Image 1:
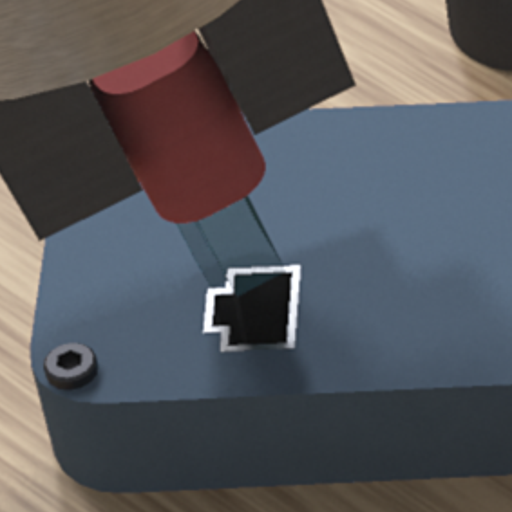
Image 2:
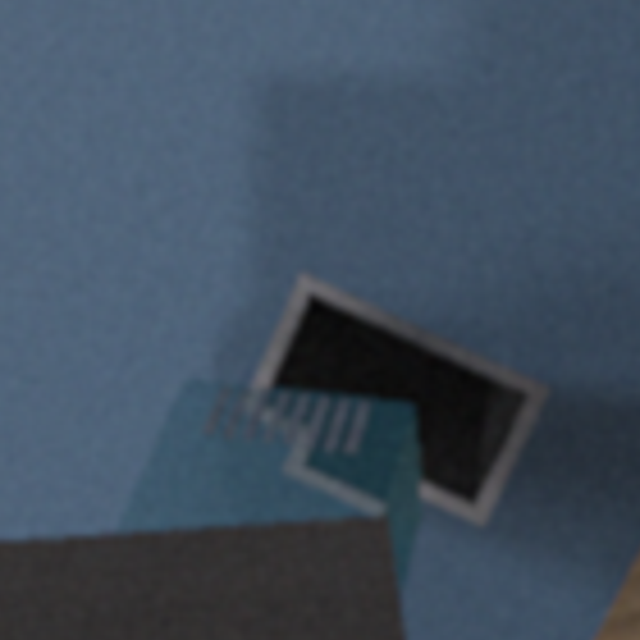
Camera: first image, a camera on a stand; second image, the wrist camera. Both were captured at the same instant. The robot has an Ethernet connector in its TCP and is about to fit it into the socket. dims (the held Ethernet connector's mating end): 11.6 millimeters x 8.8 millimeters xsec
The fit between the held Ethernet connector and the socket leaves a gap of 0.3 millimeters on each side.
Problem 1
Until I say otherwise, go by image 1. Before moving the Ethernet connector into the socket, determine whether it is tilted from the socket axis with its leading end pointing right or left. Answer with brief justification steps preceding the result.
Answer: Leading end at (246, 257)
30 mm back along its center line: (156, 82)
If it were straight, that would be at (211, 77)
The difference has a component of 54.8 px left
At about 8.78 px/mm, that's 54.8 / 8.78 = 6.2 mm
Its back end leans asin(6.2 / 30) = 12° that way, so its leading end points right
So: right
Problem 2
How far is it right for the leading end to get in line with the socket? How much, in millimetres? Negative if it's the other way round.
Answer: +0.6
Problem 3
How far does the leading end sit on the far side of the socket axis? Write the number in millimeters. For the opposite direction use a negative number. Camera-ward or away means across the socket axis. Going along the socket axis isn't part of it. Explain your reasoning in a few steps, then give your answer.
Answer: Image 1: leading end at (246, 257), socket at (260, 308)
Image 2: leading end at (304, 441), socket at (392, 398)
Let g be the gap along the axis, d the offset away from image 1's camera, and s the offset to the right in image 1
s ≈ -0.6 mm
In image 1 it looks 6.4 mm out along the axis: 0.7 g + 0.71 d = 6.4
In image 2 it looks -3.8 mm across the axis (right is positive): -1.0 d - 0.01 s = -3.8
Solving: g = 5.3 mm, d = 3.8 mm
So: +3.8
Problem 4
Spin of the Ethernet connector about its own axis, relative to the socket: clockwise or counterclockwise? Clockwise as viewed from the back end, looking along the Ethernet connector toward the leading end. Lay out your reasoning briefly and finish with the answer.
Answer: Across its leading end, its midline runs from (213, 274) to (278, 240)
Matched to the socket, that would run from (211, 264) to (280, 250)
So it's rolled about 25° counterclockwise
So: counterclockwise
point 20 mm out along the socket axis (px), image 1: (238, 192)
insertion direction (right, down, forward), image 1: [0.01, 0.69, 0.73]
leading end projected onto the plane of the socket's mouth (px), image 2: (320, 389)
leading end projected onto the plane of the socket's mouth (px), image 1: (251, 287)
